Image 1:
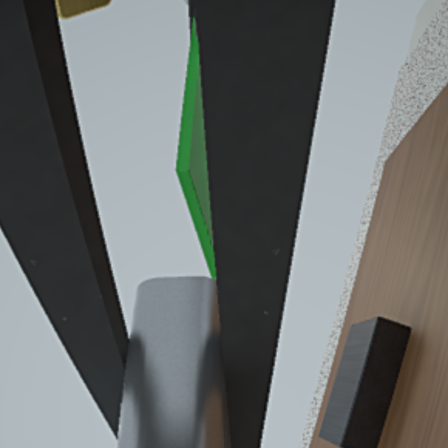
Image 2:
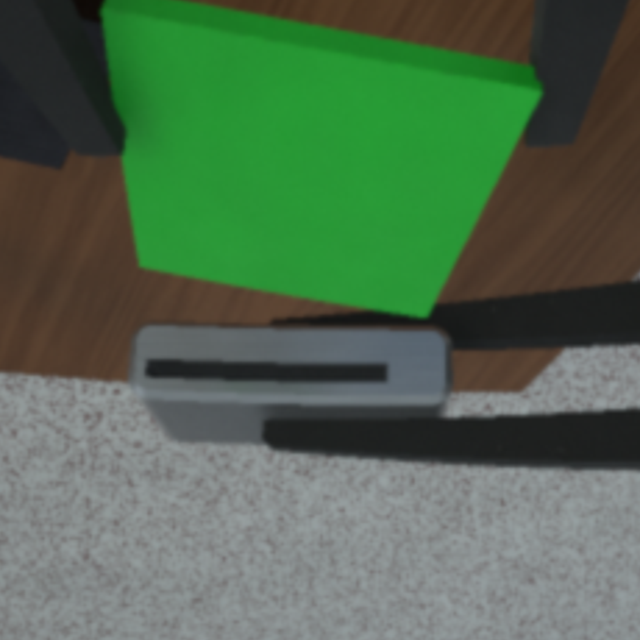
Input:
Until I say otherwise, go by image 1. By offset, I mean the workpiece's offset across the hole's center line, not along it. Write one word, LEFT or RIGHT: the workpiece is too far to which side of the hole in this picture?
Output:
RIGHT
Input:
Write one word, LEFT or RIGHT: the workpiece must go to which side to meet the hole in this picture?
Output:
LEFT
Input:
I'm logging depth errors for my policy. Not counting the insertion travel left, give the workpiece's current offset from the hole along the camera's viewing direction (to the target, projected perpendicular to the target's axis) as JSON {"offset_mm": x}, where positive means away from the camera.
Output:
{"offset_mm": -8}
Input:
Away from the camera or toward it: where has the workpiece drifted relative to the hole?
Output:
Toward it
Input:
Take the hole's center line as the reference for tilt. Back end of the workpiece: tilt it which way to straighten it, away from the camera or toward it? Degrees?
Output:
Away from the camera, 7°
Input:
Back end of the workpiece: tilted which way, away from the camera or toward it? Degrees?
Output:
Toward the camera, 7°
